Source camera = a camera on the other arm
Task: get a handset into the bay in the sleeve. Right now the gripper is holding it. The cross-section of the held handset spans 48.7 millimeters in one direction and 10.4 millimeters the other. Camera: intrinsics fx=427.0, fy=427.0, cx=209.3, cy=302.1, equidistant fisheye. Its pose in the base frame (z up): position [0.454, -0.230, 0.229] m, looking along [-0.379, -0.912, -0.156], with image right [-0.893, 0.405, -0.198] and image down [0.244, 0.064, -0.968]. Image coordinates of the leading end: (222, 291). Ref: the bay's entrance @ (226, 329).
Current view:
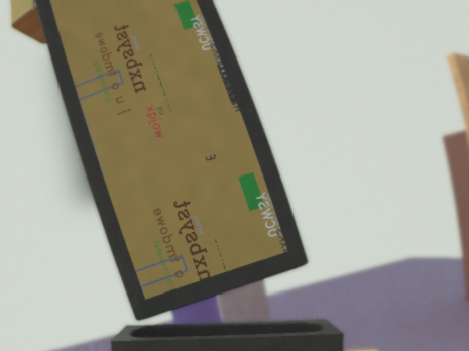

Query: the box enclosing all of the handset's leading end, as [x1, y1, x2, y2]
[137, 262, 308, 321]
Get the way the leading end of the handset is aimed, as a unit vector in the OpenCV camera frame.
[0.32, 0.94, 0.15]
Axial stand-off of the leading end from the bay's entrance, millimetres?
9.1 mm
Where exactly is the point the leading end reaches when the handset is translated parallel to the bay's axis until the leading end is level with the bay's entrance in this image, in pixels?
(223, 324)
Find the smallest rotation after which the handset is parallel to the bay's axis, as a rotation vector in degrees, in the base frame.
[-7, -15, 0]
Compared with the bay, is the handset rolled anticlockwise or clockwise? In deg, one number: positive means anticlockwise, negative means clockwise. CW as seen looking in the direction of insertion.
+1.7
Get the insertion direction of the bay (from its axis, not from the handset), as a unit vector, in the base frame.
[0.15, -0.07, -0.99]
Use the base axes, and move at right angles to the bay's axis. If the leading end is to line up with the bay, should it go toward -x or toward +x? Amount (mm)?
+x, 1.9 mm
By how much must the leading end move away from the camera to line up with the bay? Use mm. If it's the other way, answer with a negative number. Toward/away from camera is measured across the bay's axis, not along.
-6.3
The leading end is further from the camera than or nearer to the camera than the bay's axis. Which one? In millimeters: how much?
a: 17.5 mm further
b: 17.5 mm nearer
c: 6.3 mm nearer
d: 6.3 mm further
d
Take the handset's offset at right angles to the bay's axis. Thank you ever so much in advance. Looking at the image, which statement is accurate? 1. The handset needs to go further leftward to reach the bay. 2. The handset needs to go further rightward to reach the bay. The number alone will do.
2
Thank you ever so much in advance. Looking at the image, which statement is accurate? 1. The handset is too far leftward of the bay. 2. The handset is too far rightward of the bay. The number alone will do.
1
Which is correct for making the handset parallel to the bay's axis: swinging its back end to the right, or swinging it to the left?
Right
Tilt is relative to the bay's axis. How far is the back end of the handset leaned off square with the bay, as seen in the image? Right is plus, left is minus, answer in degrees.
-16.6°
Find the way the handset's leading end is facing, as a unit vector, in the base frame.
[-0.11, 0.05, -0.99]
